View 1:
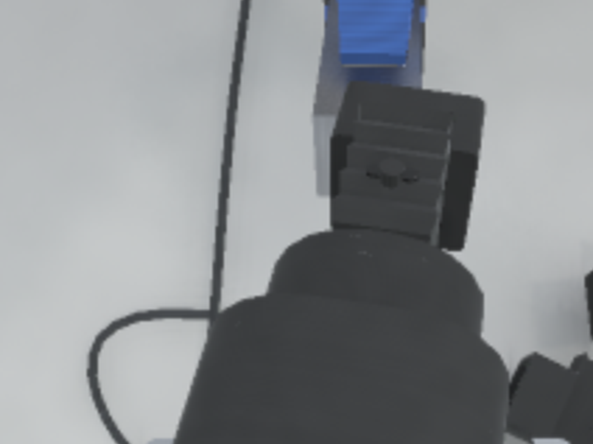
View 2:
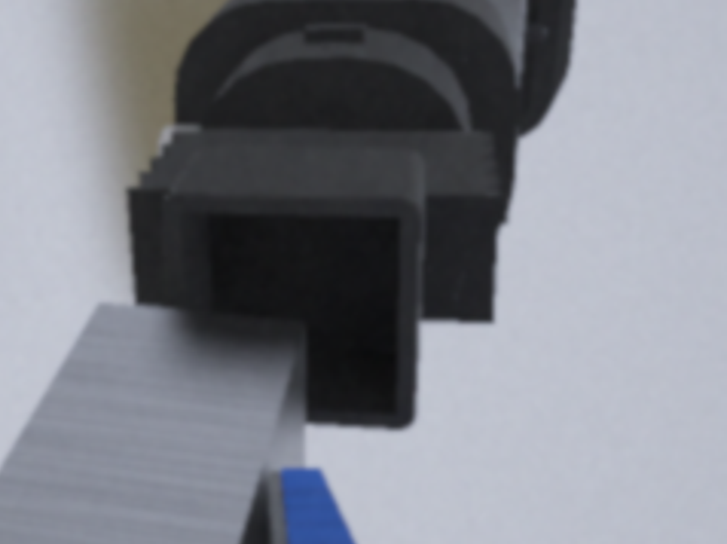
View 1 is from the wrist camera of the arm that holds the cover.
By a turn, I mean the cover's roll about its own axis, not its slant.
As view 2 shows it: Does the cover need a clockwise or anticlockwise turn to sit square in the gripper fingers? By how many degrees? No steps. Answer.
0 deg
